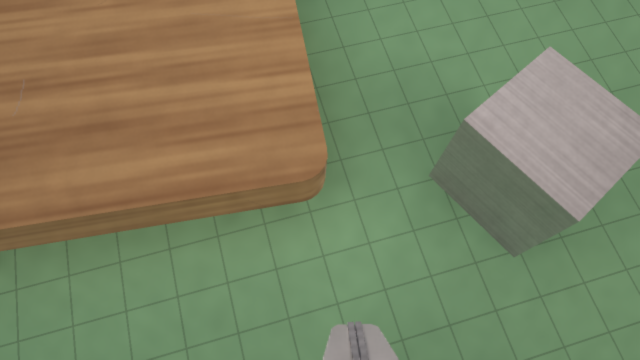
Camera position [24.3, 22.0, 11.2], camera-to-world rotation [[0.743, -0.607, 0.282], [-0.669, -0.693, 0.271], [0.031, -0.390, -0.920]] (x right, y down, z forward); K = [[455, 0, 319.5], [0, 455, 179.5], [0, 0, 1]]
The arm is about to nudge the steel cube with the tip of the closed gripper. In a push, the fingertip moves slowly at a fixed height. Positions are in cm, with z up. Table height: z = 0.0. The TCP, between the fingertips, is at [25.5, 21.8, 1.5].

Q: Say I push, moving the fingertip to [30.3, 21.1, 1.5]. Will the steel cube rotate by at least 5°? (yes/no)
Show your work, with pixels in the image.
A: The push goes from [353, 337] to [527, 211].
In the image, it goes mostly right.
The center of mass is at [531, 157].
The push's line passes below the center of mass.
Pushing right, below the center of mass, turns it counterclockwise.
Answer: yes

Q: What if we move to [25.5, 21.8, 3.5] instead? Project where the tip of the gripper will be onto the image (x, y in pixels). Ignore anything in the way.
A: [365, 328]

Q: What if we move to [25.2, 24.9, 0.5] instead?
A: [254, 248]
